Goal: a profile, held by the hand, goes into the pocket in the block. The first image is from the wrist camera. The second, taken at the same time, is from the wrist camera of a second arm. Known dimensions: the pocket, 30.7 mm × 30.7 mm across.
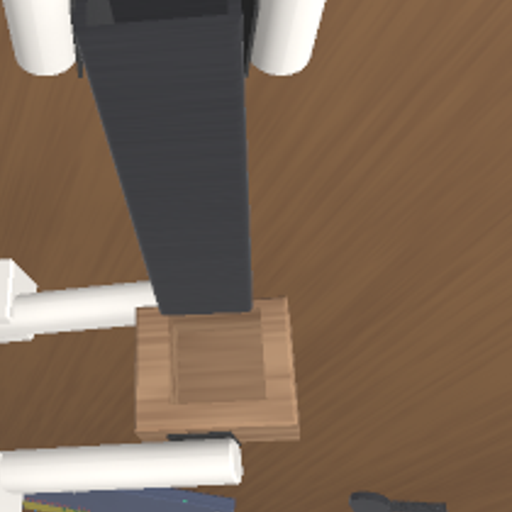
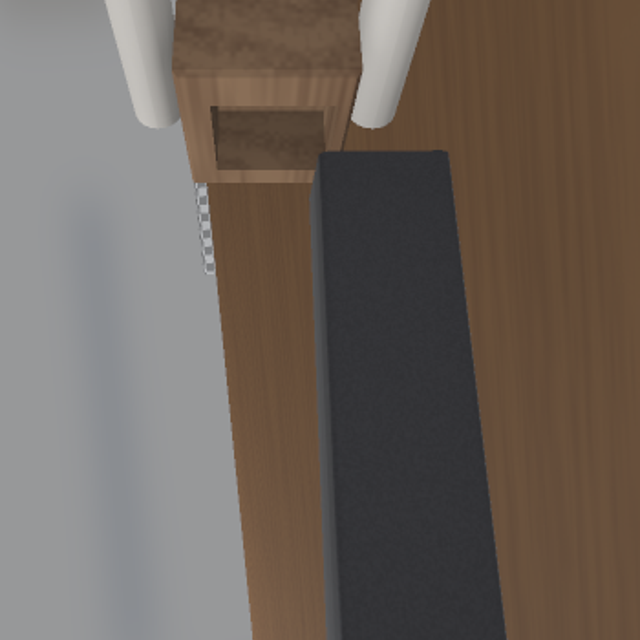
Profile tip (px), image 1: [204, 270]
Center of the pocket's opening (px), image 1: [215, 355]
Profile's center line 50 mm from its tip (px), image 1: [192, 197]
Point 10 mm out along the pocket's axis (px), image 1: [211, 345]
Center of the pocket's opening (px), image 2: [273, 140]
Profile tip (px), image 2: [373, 178]
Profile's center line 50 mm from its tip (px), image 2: [389, 382]
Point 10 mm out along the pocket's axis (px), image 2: [273, 174]
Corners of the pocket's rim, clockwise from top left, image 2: [209, 105], [339, 105], [326, 170], [217, 170]
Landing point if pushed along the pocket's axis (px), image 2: [370, 138]
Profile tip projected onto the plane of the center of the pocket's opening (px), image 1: [209, 284]

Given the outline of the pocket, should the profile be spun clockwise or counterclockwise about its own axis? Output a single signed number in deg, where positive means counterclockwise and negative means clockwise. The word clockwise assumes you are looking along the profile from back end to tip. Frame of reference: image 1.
0

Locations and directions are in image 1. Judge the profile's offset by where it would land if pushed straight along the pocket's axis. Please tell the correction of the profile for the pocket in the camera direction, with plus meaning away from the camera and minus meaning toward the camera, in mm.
-24.1 mm

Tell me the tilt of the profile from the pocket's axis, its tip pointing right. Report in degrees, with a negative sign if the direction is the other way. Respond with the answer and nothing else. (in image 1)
-4

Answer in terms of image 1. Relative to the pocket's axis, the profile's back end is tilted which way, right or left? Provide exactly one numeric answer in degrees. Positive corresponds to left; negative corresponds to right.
-4

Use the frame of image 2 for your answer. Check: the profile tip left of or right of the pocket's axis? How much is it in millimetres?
Right, 24.8 mm

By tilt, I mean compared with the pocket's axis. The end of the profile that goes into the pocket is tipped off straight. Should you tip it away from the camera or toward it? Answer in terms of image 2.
away

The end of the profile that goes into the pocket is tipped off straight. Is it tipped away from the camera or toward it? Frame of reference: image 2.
toward
